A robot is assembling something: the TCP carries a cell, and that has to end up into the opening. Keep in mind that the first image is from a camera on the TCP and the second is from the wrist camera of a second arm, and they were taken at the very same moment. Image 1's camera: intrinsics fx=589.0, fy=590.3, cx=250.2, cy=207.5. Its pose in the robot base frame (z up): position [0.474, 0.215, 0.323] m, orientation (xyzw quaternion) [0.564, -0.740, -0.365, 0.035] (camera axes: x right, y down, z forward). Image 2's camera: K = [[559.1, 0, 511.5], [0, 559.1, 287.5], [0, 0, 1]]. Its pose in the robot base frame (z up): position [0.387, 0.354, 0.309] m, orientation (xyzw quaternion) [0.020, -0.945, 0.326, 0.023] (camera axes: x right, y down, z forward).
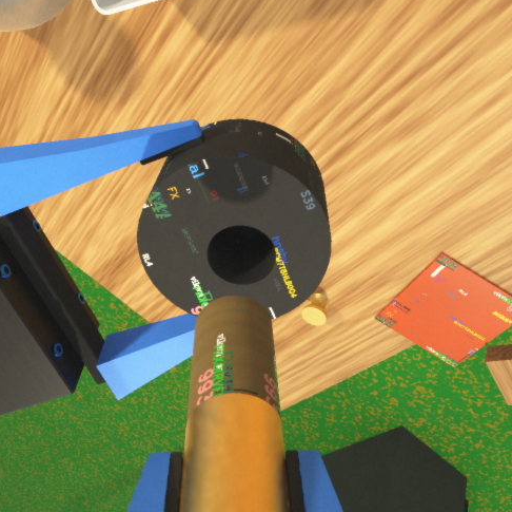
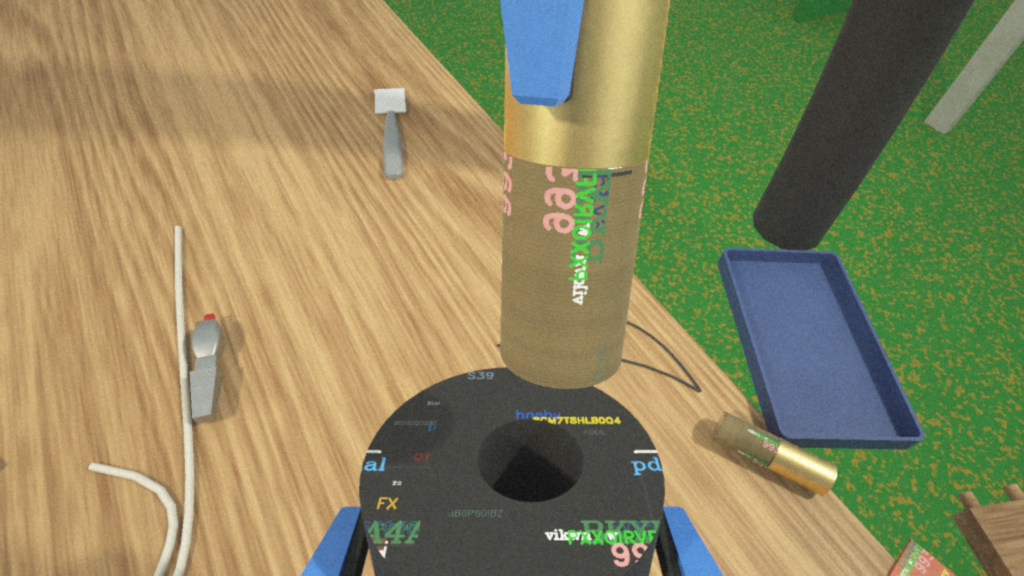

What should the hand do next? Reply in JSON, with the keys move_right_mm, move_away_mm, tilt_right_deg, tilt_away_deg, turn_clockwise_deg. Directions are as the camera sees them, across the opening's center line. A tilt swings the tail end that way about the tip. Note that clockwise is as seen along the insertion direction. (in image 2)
{"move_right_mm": -4.8, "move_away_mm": 1.7, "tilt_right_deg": -1, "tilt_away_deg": -5, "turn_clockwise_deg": 0}
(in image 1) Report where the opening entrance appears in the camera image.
[241, 255]
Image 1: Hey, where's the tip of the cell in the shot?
[233, 326]
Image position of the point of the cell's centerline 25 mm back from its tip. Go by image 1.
[234, 394]
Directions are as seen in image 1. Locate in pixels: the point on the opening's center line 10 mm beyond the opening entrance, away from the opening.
[239, 273]
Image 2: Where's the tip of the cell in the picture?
[560, 353]
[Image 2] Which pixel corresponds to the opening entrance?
[530, 457]
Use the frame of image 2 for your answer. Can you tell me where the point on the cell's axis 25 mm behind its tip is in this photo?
[570, 217]
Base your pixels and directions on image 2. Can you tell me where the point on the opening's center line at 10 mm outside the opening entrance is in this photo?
[531, 421]
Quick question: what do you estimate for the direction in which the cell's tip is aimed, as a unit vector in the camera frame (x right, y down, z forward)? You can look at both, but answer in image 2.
[-0.03, 0.89, 0.45]
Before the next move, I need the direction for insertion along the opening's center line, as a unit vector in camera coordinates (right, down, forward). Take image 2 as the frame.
[0.00, 0.86, 0.52]
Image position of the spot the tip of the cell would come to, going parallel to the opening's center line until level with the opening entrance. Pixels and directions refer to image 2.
[554, 465]
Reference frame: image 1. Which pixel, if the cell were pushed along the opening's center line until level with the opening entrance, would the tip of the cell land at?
[240, 269]
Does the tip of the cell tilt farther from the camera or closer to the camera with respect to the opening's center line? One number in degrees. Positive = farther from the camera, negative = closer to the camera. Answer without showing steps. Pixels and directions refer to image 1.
+1
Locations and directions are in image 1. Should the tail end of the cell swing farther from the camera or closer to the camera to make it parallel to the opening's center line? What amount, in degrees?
1 degree farther
